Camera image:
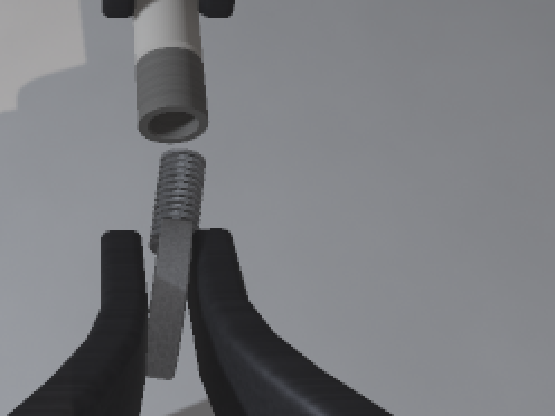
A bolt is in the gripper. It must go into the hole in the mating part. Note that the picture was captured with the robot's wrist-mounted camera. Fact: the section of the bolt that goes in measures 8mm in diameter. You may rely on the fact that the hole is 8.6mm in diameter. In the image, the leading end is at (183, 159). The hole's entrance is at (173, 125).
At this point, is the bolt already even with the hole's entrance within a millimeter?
no
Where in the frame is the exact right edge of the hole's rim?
(197, 123)
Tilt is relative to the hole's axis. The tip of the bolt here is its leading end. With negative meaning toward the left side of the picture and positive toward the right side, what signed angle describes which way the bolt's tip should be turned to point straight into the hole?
-9°
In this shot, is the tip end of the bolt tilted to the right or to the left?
It's tilted to the right.
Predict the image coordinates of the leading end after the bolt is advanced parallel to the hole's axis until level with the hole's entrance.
(179, 112)
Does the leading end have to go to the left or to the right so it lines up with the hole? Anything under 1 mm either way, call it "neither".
left
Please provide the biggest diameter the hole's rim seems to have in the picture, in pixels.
48 px
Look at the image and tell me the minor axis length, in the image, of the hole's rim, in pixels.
25 px
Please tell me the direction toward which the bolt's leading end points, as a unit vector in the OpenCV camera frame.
[0.12, -0.87, 0.48]
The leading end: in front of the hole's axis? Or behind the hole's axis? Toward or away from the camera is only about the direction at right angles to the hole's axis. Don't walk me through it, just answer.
in front
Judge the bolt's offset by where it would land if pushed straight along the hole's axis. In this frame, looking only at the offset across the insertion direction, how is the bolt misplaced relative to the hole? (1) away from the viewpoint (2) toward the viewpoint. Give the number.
2
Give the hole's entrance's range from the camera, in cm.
14.6 cm
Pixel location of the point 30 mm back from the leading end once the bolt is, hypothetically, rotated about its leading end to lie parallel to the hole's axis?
(195, 331)
